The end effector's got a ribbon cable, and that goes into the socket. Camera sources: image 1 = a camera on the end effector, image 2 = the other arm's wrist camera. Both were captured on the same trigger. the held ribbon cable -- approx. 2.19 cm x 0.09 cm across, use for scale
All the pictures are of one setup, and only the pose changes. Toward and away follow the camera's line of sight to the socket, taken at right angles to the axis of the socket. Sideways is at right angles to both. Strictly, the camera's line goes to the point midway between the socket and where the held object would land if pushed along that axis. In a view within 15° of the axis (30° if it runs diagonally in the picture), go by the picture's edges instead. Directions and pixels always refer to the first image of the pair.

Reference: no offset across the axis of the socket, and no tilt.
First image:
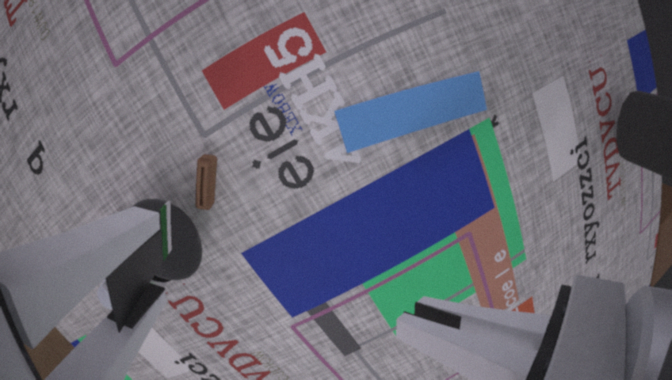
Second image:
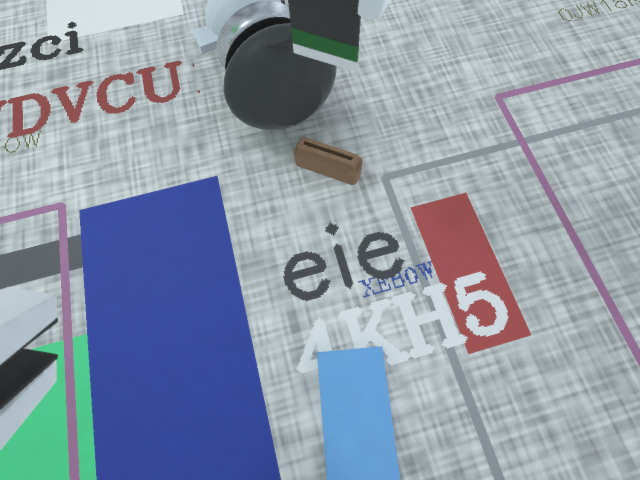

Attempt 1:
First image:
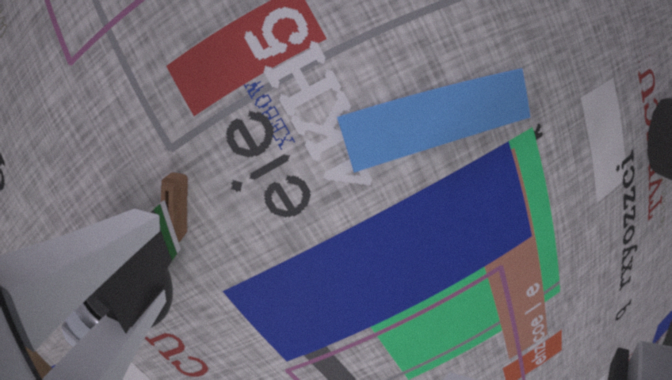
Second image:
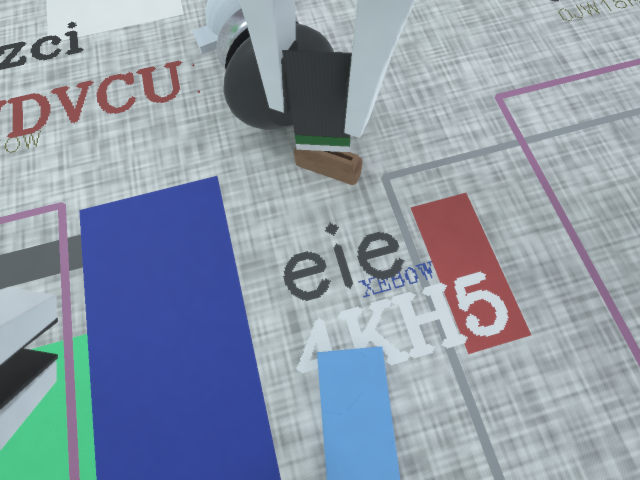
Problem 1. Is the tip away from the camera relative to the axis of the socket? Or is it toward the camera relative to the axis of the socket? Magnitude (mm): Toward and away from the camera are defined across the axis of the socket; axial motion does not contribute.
4 mm toward
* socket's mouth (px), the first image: (166, 215)
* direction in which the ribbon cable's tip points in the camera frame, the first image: [-0.11, -0.31, 0.94]
